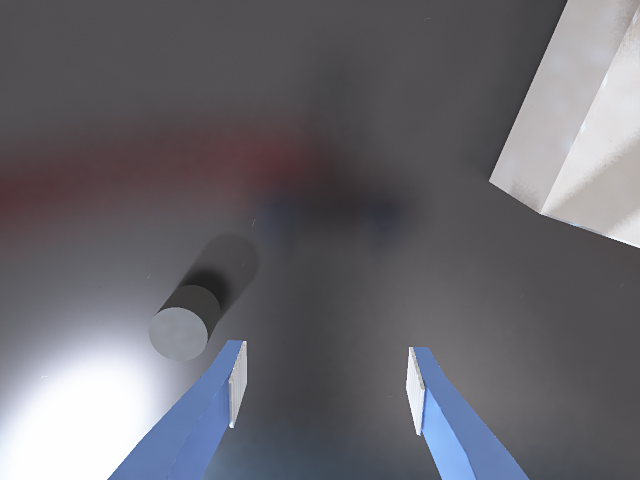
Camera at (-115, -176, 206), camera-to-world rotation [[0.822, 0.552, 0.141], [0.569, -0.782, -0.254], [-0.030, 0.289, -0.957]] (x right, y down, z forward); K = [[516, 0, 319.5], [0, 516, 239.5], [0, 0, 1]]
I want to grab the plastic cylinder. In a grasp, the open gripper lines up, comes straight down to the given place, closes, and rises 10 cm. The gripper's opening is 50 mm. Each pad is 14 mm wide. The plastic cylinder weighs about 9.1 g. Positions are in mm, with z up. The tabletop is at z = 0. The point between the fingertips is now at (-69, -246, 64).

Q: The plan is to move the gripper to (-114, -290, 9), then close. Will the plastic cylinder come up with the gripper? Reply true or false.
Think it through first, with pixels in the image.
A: Open fingertips: (123, 314) and (241, 318)
Their height above the table: 9 mm
Way in: clear.
The fingers overlap it by 14 mm from their tips.
Width at the pads: 22 mm
Once gripped, the pads press on it head-on.
Weight: about 9.1 g
Center of mass: (186, 321), 1 mm horizontally from the middle of where it's gripped
The pads can hold that.
Answer: true
